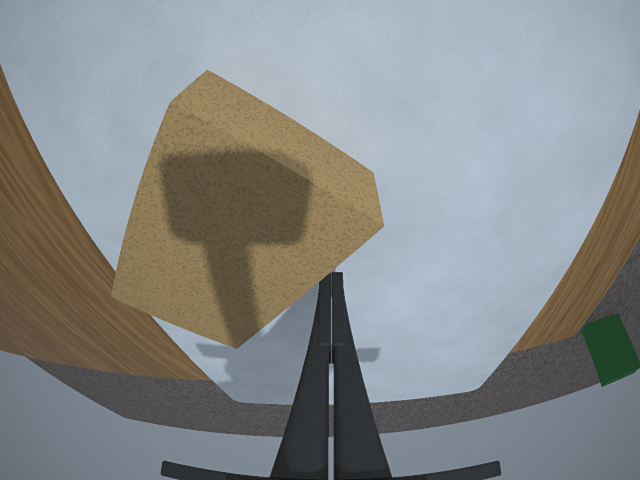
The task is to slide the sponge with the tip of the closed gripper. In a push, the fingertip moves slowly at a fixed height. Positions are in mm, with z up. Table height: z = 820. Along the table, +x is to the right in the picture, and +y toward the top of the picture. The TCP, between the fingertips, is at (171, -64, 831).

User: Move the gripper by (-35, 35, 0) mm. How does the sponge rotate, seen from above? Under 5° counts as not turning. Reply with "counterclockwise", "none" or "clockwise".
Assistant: counterclockwise
